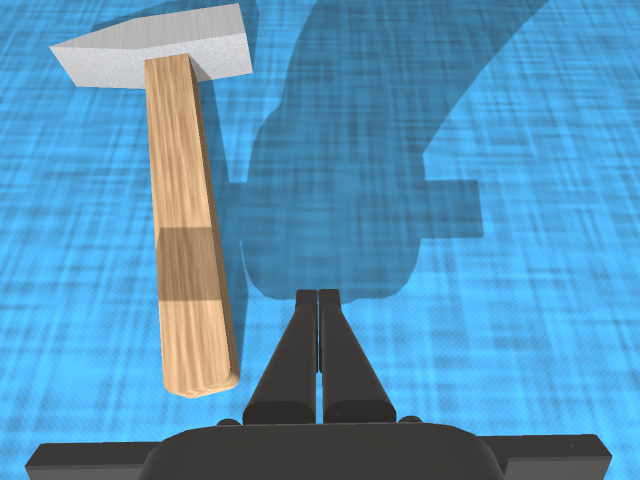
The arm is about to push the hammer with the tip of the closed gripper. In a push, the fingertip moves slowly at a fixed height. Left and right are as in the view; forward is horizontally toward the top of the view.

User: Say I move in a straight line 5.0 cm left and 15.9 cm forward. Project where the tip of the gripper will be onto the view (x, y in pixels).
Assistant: (224, 15)

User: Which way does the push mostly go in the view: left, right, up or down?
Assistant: up

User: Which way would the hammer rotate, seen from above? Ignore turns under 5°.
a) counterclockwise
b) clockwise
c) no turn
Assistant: a
